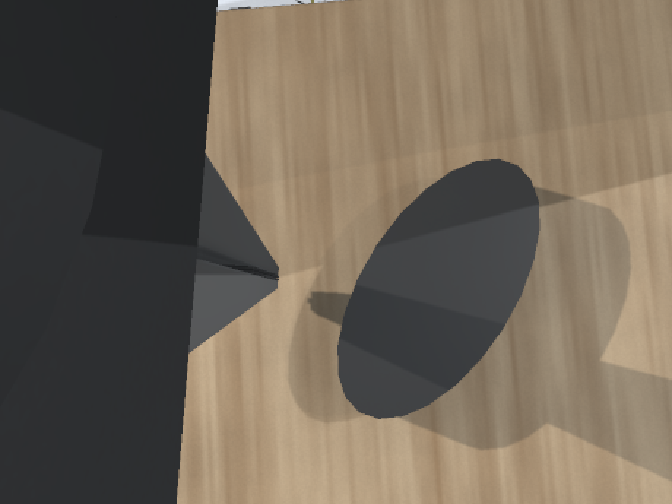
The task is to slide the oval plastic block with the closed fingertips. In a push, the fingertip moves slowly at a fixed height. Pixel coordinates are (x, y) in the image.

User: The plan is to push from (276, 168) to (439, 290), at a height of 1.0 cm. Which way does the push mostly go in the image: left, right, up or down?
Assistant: right

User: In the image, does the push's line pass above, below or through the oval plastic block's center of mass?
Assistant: Through it

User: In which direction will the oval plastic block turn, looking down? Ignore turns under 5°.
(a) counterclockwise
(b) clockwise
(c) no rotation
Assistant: c
